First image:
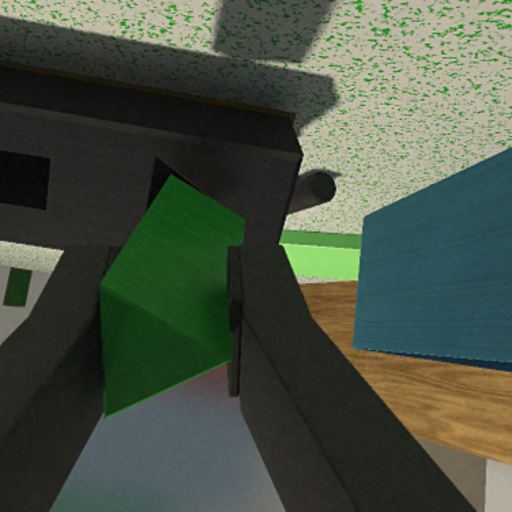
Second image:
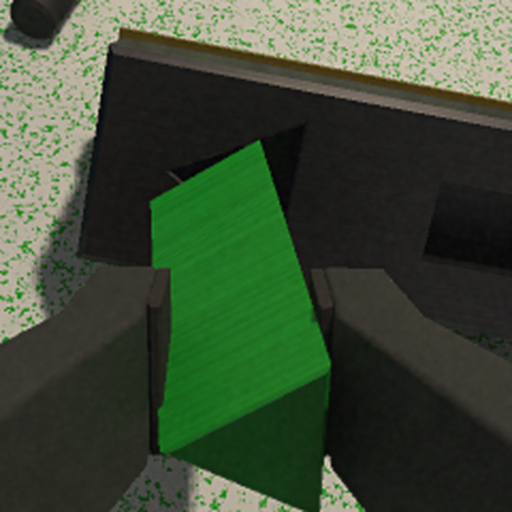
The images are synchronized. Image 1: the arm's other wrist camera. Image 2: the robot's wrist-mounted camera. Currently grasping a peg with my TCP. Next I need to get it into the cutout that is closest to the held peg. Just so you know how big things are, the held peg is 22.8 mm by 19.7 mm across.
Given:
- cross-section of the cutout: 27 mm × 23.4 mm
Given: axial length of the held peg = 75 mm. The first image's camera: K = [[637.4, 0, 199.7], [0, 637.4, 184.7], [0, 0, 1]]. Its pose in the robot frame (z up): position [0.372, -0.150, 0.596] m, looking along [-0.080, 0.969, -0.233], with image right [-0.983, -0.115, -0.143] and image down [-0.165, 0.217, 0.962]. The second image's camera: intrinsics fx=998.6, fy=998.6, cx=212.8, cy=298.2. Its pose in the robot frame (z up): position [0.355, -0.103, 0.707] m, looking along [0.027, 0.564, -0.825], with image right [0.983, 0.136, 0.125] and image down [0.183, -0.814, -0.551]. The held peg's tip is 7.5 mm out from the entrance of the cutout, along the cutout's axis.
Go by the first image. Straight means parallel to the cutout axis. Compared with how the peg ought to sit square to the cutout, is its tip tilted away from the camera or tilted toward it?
Away from the camera
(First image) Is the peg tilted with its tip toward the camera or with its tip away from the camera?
It's tilted 11.9° with its tip away from the camera.
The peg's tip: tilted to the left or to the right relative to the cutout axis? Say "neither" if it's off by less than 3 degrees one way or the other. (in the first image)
right
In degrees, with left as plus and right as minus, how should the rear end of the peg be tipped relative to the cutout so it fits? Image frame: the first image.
-6.1°
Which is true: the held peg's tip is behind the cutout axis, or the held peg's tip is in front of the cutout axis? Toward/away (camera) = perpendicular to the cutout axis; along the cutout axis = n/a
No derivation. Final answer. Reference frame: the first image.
in front
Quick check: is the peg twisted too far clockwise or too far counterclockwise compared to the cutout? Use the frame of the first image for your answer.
counterclockwise
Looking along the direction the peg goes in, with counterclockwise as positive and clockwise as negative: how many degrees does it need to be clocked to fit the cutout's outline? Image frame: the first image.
-10.6°
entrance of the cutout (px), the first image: (176, 206)
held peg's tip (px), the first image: (195, 216)
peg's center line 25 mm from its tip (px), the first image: (184, 247)
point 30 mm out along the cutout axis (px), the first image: (172, 265)
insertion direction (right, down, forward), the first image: [0.00, -0.43, 0.90]
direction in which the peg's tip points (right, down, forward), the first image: [0.10, -0.23, 0.97]
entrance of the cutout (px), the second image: (250, 186)
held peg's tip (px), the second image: (222, 198)
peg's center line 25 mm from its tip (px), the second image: (233, 259)
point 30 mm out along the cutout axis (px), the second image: (252, 220)
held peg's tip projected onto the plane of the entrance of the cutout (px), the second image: (222, 190)
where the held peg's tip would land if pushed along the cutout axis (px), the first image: (195, 203)
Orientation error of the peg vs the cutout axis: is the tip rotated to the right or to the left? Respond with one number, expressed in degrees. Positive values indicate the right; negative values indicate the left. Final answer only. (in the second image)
-5.5
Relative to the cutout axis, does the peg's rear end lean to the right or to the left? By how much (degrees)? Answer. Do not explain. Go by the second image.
5.5 degrees right
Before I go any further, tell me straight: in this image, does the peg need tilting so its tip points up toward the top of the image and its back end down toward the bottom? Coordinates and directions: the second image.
No
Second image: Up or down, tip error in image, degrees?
Up 12.1°
